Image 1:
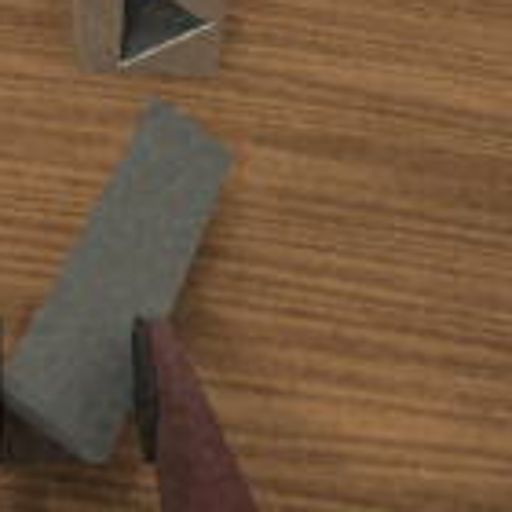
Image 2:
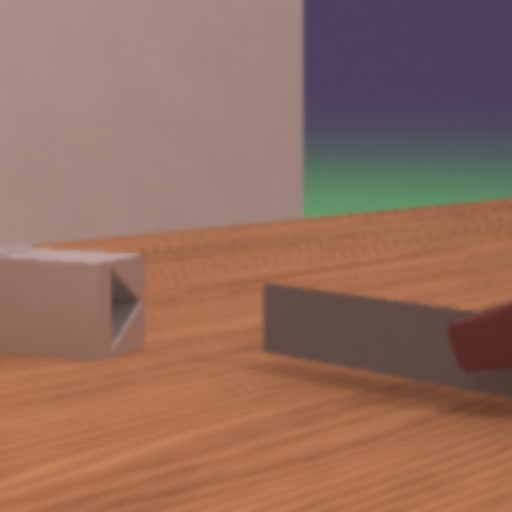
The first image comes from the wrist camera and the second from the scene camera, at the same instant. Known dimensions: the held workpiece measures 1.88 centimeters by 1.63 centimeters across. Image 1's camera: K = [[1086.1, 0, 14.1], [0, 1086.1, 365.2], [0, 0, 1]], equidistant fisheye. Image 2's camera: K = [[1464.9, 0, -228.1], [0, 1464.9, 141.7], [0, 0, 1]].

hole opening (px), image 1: [152, 22]
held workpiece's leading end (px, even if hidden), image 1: [180, 137]
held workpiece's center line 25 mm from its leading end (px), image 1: [141, 217]
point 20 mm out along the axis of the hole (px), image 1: [161, 71]
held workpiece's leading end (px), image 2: [273, 315]
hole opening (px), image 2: [122, 306]
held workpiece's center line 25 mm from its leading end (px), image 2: [350, 327]
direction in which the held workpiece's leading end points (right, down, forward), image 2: [-0.50, -0.02, 0.87]
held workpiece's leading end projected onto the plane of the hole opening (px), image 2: [123, 304]
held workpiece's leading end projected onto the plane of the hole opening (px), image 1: [156, 20]
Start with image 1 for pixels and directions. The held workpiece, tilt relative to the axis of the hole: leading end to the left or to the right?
right
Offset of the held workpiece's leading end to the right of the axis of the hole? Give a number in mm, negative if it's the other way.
1.1
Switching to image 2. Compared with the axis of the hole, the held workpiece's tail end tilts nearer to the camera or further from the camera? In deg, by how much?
nearer, 22 degrees
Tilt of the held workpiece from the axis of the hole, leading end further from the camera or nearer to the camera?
further
